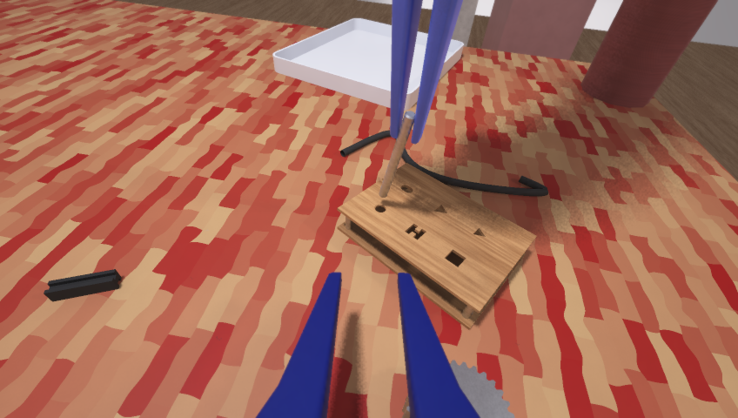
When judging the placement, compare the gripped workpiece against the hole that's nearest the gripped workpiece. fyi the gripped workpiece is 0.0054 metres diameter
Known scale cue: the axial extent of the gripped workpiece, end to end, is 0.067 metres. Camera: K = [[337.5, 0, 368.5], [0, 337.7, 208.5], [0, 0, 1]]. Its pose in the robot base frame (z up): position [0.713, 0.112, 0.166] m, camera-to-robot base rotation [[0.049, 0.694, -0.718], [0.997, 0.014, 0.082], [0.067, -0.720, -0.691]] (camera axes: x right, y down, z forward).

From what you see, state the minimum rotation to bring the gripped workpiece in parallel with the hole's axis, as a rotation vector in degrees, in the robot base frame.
[5, -14, 0]

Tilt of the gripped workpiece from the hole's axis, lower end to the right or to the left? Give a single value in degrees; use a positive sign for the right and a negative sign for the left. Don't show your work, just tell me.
-7

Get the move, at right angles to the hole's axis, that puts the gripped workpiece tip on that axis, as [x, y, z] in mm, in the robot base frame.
[3.8, -1.0, 0.0]

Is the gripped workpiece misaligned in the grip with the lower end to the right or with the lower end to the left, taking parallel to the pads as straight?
Left

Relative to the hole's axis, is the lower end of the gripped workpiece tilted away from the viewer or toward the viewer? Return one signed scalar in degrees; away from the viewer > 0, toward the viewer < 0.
14

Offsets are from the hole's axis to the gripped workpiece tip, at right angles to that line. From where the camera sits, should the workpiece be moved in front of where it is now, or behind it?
in front

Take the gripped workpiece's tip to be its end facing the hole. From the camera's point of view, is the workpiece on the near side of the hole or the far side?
The far side.
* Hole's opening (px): [380, 208]
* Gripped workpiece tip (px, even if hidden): [382, 194]
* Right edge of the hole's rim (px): [386, 208]
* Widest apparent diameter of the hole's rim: 11 px
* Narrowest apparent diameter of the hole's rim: 7 px
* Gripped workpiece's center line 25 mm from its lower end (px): [391, 170]
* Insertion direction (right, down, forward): [-0.07, 0.72, 0.69]
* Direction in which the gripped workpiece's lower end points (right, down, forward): [-0.16, 0.52, 0.84]
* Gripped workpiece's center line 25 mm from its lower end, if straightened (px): [387, 162]
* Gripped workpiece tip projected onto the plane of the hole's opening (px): [381, 203]
